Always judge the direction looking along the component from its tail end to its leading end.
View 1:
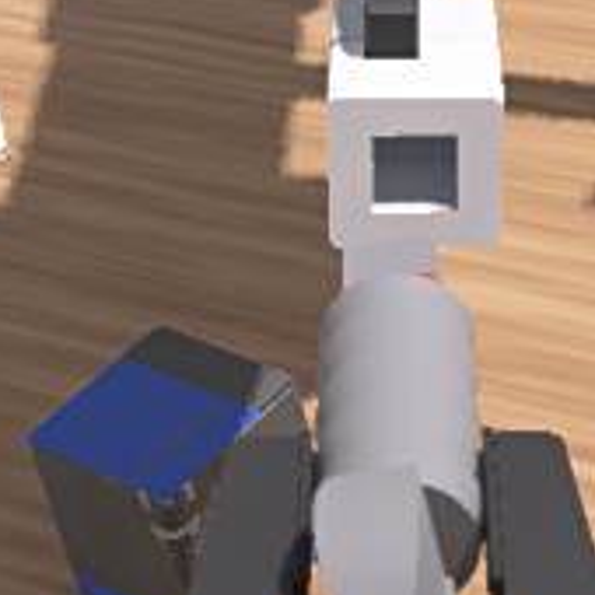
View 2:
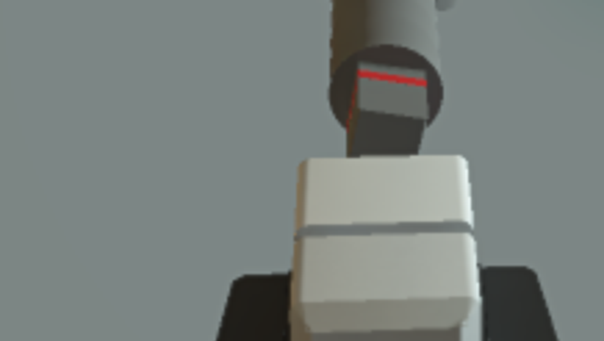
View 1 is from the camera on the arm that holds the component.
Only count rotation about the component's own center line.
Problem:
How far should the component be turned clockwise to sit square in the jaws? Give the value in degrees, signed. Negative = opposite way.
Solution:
12
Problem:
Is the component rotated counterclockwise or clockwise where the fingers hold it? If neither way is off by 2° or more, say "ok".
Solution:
counterclockwise
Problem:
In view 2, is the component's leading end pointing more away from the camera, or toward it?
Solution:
toward
